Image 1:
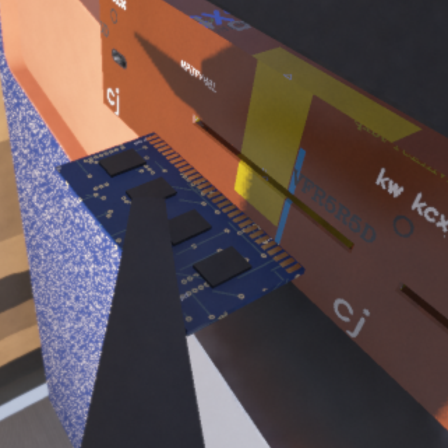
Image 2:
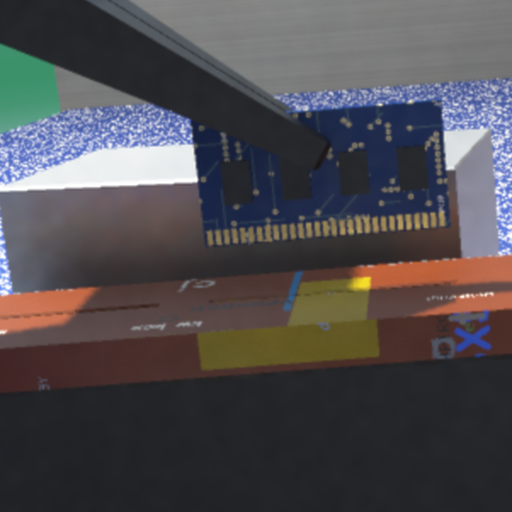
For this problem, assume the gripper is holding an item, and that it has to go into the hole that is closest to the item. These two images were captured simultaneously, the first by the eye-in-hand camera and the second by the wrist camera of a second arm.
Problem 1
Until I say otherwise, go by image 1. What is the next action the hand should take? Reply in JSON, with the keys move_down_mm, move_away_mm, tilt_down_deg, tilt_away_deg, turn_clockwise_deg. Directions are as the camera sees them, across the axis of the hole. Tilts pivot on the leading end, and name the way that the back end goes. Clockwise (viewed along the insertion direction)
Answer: {"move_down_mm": -0.1, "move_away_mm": -0.1, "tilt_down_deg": -1, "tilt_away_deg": -1, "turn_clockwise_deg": 0}
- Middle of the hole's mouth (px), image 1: (261, 175)
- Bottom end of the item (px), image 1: (219, 193)
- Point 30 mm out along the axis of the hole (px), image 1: (164, 215)
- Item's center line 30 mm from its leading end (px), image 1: (114, 238)
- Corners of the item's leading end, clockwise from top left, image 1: (156, 133), (303, 265), (301, 270), (156, 138)
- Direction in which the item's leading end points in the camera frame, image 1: [0.85, -0.37, 0.37]
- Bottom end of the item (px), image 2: (328, 236)
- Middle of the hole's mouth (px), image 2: (333, 291)
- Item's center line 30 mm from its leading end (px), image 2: (315, 112)
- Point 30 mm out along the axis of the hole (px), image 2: (321, 169)
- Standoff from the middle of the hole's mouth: 14 mm
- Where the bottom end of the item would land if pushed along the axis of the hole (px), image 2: (333, 291)
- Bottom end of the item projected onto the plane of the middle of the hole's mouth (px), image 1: (261, 175)
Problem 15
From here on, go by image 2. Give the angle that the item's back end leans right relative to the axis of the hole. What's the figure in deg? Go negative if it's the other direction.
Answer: 0.0
